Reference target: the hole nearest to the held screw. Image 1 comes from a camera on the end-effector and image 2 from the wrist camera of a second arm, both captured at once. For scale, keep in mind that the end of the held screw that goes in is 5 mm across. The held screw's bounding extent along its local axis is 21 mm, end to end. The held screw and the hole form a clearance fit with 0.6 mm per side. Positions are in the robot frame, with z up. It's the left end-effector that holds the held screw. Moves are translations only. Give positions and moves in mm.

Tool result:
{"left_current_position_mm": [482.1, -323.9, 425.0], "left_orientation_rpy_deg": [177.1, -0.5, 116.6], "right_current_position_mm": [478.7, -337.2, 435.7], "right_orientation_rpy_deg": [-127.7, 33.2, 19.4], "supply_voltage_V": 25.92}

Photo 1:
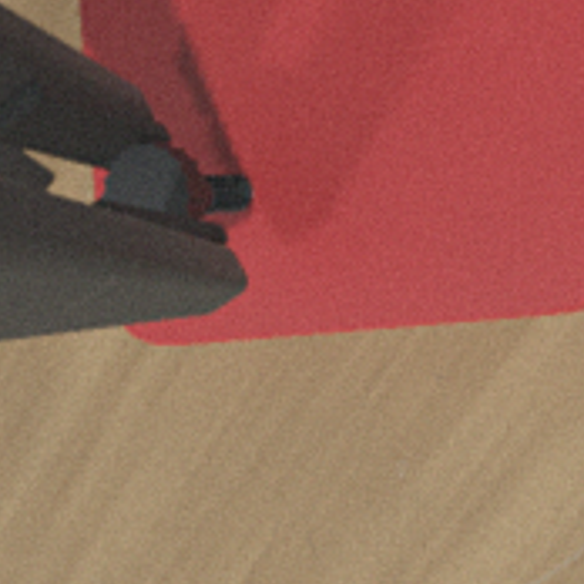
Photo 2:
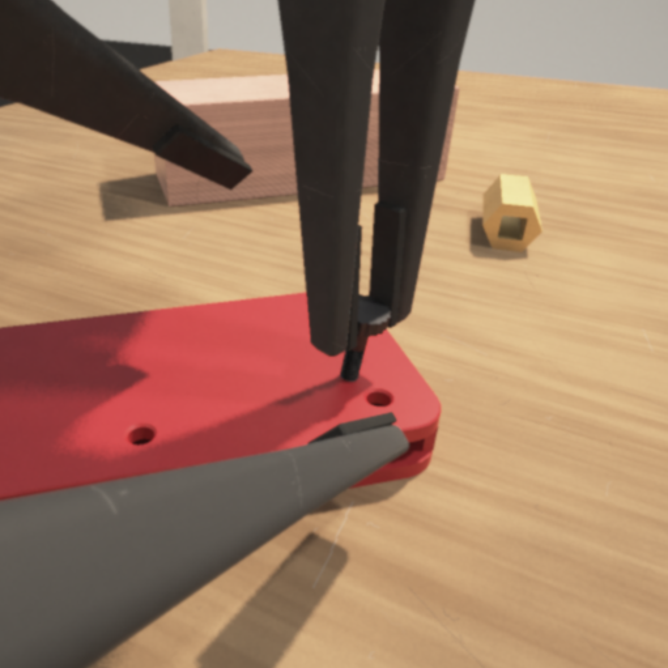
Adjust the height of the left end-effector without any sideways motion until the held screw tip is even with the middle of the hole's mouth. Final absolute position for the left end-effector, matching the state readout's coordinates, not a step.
[482.1, -323.9, 424.6]
